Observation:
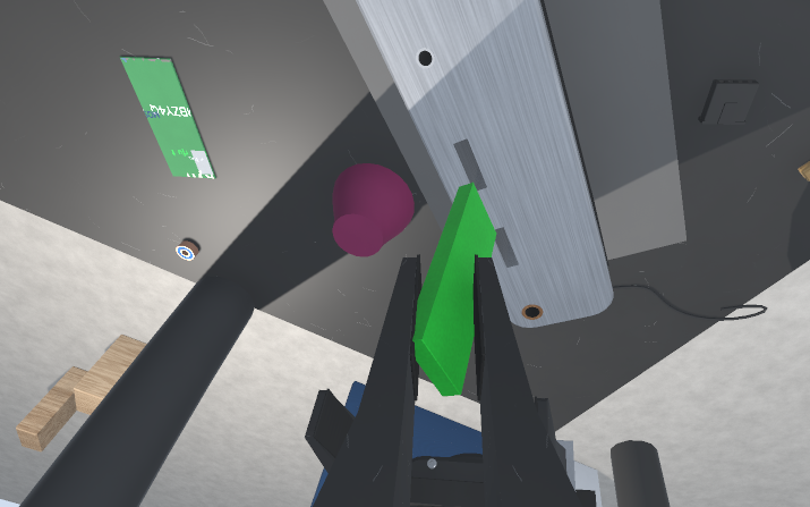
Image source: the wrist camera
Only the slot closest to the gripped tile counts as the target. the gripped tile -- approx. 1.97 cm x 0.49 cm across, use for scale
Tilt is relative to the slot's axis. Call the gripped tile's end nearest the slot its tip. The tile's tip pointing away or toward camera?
toward
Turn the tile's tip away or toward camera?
away
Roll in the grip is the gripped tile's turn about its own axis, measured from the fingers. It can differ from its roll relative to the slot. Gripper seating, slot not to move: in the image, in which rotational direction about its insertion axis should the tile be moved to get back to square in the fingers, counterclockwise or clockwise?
Clockwise
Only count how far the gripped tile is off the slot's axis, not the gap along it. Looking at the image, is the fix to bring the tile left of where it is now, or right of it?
The fix is to bring it left.
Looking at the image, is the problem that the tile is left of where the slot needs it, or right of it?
It's right of it.
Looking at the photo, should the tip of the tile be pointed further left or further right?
It should be pointed further left.
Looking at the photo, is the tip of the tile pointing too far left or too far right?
It's pointing too far right.
